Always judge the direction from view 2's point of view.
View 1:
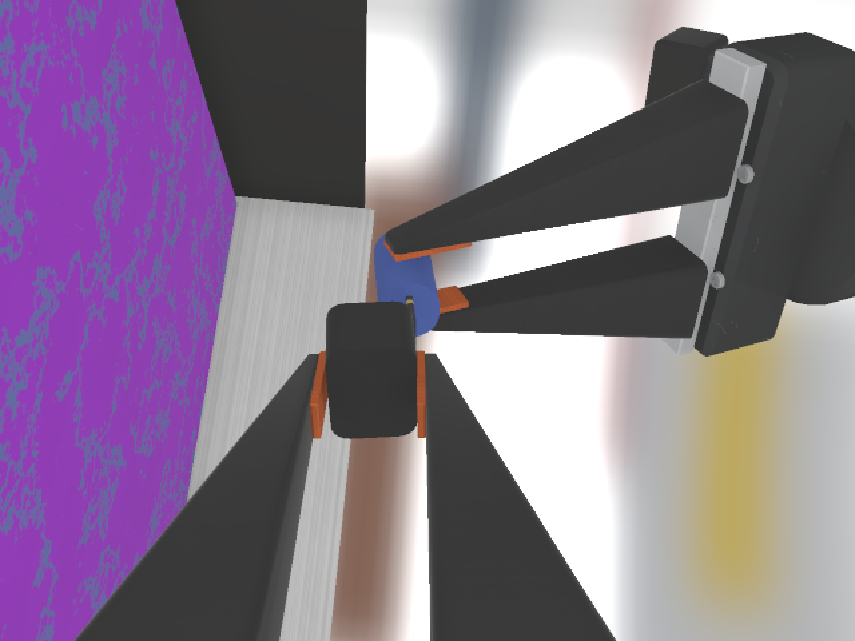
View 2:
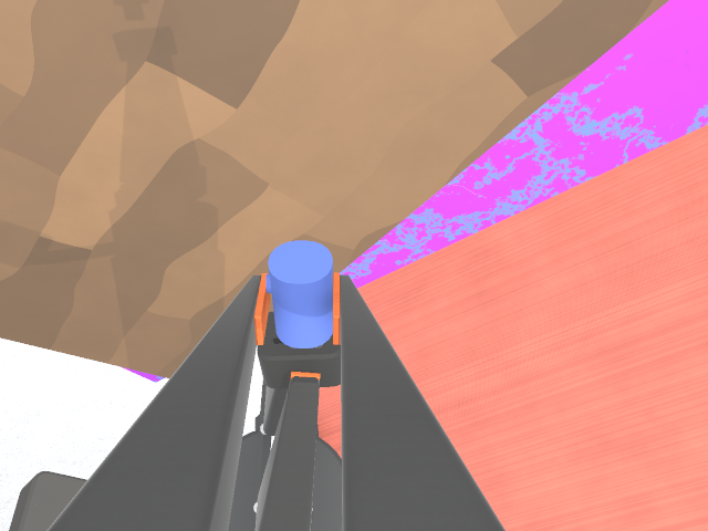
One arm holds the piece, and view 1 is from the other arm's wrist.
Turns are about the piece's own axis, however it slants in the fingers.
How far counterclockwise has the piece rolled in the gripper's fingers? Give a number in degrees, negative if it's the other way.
0
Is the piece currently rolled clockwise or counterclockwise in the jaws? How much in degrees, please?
0°
